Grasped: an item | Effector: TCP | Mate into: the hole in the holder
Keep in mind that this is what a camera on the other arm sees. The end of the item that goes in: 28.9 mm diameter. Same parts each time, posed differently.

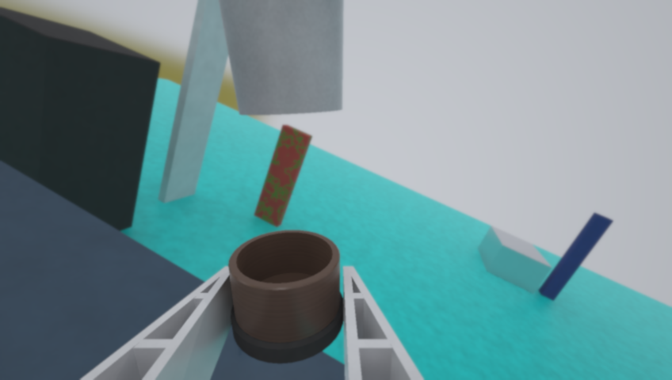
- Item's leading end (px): [291, 111]
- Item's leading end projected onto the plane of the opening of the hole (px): [298, 256]
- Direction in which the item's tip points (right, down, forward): [0.04, 0.95, 0.30]

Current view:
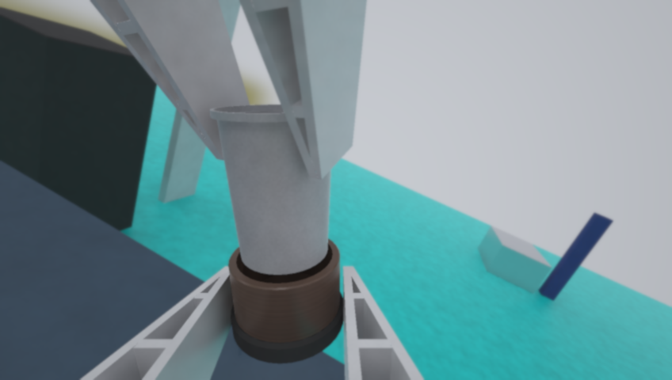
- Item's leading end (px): [285, 249]
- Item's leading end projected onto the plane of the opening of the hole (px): [285, 254]
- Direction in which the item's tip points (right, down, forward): [0.00, 0.94, 0.33]

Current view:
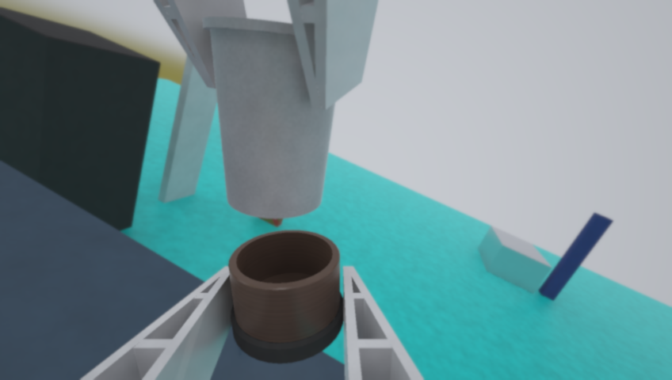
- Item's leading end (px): [275, 196]
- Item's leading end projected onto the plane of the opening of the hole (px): [280, 256]
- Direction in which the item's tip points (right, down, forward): [-0.10, 0.92, 0.38]

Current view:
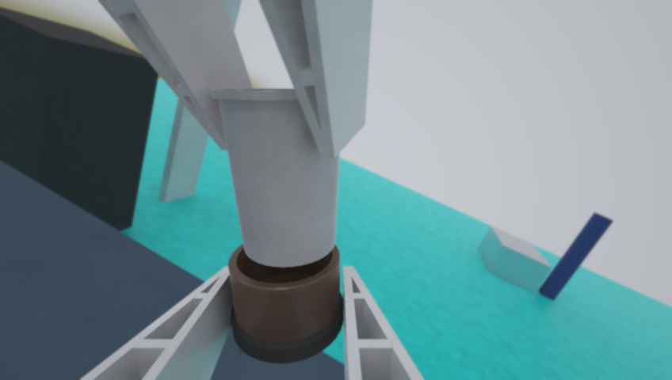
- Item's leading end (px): [290, 241]
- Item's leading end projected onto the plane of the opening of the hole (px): [291, 260]
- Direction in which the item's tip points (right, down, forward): [0.00, 0.94, 0.33]
